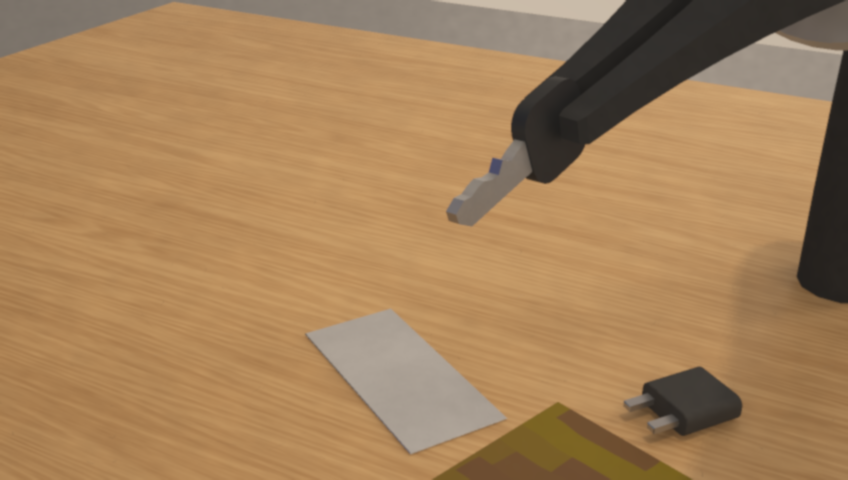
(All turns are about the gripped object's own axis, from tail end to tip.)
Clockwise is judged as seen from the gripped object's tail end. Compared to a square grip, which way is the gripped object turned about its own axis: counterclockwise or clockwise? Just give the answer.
clockwise

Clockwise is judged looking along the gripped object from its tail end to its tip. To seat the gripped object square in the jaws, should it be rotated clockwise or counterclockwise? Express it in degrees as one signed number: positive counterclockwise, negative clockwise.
5.3

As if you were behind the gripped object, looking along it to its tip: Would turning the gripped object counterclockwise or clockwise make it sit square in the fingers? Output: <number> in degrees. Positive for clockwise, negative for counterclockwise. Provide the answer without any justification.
-5.3

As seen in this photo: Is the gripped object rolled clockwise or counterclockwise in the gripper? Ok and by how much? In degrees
counterclockwise, 5.3°
